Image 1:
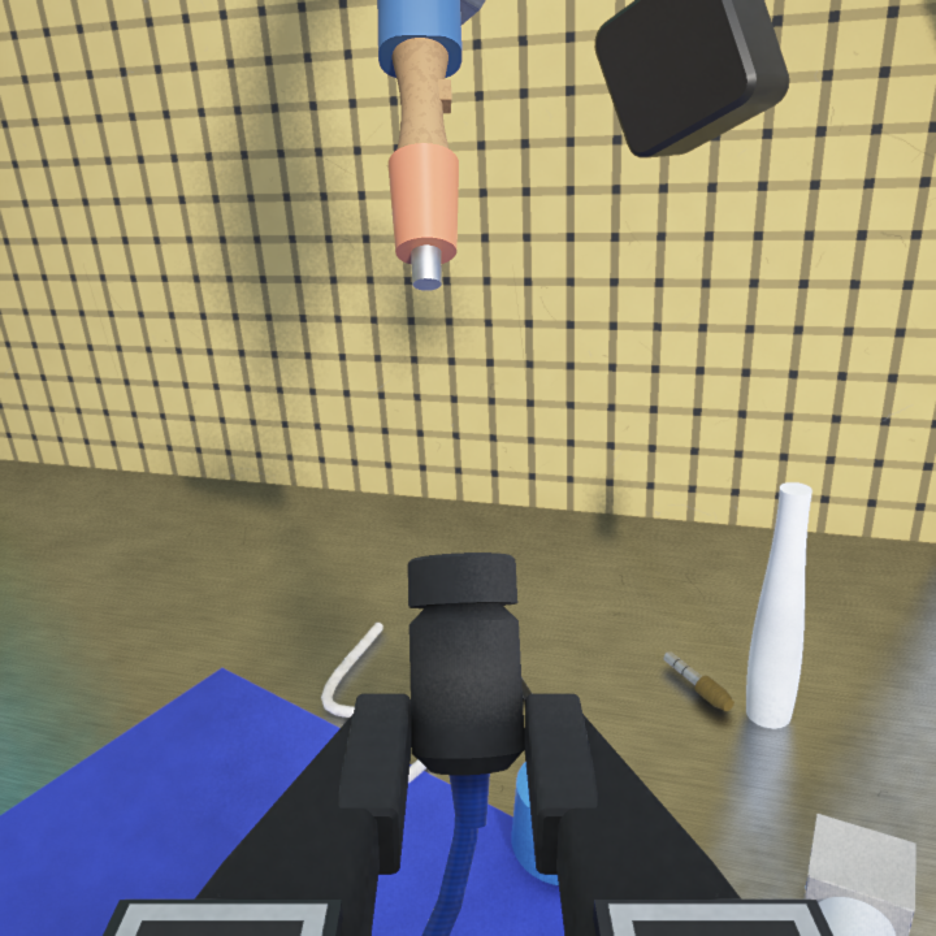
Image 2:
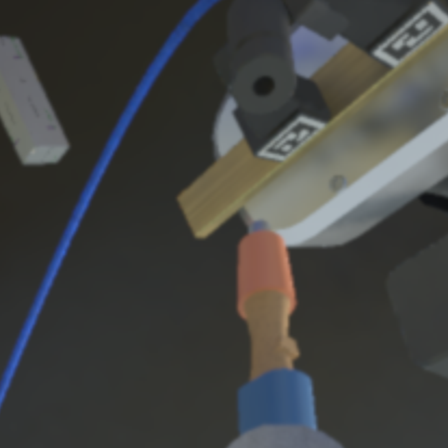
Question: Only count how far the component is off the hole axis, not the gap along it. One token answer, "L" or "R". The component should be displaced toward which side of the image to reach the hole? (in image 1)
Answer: R
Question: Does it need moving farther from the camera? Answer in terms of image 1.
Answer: No.
